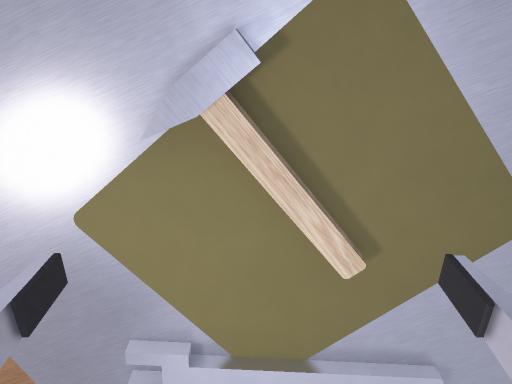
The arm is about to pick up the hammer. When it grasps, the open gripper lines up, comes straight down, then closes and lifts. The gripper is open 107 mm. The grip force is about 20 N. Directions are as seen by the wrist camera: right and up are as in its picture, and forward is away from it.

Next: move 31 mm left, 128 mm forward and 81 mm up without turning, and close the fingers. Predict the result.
It's held firmly, and lifts cleanly.

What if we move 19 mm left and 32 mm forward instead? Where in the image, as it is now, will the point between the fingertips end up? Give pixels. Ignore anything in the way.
(202, 249)

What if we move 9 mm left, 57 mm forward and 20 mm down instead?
(234, 287)

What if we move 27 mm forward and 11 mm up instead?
(254, 220)

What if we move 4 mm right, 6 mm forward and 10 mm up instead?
(268, 230)
